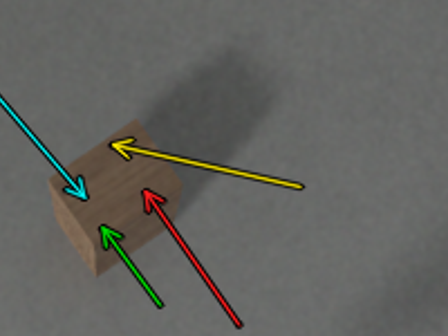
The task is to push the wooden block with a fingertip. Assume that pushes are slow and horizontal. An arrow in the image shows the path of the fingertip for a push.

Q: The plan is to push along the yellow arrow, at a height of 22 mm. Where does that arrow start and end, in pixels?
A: From [301, 187] to [113, 144]

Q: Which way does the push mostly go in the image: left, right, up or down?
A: left

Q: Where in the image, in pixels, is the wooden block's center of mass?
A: [114, 203]

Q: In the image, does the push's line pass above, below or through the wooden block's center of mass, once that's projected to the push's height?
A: Above it

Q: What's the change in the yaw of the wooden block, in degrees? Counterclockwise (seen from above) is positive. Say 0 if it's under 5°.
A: 26
